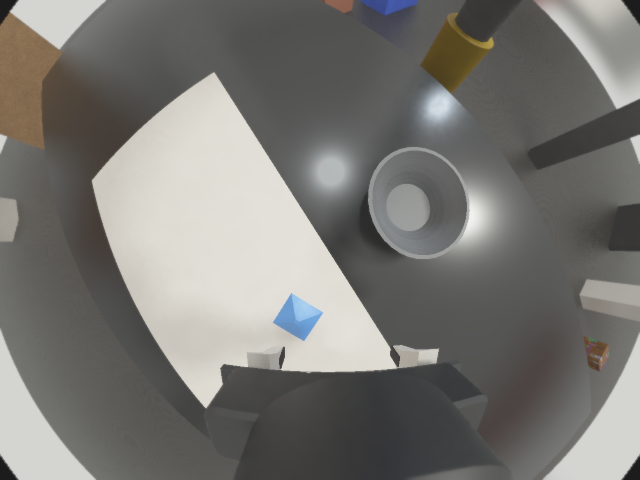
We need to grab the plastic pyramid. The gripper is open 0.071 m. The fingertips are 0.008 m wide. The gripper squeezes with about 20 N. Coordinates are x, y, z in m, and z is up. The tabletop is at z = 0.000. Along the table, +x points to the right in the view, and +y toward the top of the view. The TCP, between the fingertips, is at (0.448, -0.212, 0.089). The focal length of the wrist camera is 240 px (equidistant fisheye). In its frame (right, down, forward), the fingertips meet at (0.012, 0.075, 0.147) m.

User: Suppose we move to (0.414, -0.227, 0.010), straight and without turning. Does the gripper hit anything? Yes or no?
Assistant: No

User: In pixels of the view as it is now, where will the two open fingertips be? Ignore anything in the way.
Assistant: (263, 329) and (333, 332)
